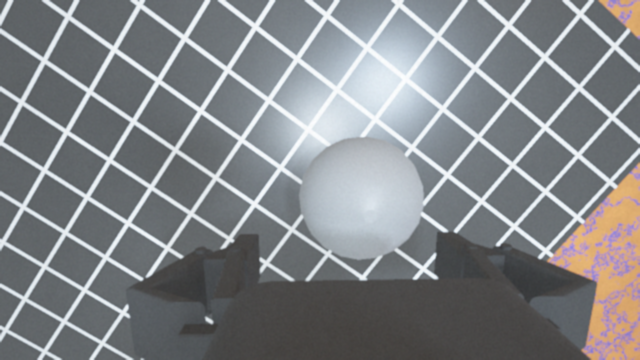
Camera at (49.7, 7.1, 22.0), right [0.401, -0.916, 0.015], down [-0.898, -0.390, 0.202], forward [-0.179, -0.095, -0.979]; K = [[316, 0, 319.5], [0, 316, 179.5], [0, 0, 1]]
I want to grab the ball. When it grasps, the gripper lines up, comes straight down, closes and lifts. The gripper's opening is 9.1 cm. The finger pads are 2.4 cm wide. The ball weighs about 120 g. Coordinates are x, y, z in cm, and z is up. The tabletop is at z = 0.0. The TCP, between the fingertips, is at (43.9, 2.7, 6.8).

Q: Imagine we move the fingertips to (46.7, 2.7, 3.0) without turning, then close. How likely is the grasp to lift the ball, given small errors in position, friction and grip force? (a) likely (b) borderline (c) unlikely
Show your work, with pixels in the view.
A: Open fingertips: (286, 190) and (433, 188)
Their height above the table: 3.0 cm
Way in: clear.
The fingers overlap it by 4.2 cm from their tips.
Width at the pads: 7.2 cm
Once gripped, the pads press on it head-on.
Weight: about 120 g
Center of mass: (360, 197), 0.4 cm horizontally from the middle of where it's gripped
The pads can hold that.
Answer: a

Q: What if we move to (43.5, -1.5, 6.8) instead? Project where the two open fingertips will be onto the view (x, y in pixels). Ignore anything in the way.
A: (332, 290) and (502, 287)

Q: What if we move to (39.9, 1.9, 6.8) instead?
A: (245, 324) and (413, 321)

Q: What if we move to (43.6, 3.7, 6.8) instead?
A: (239, 253) and (415, 251)

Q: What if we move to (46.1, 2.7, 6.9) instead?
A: (275, 218) and (456, 216)
